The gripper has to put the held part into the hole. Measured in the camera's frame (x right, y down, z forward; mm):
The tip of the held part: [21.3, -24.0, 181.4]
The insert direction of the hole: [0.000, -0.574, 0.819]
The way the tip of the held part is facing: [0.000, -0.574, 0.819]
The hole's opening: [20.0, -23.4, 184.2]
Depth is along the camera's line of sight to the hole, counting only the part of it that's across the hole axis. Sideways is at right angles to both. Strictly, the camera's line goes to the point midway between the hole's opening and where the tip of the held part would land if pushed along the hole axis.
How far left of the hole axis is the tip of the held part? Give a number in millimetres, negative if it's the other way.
-1.8

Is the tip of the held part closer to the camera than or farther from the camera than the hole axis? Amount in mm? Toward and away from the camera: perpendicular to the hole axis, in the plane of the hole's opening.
closer, 1.7 mm

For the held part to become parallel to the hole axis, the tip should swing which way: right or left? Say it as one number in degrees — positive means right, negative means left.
0
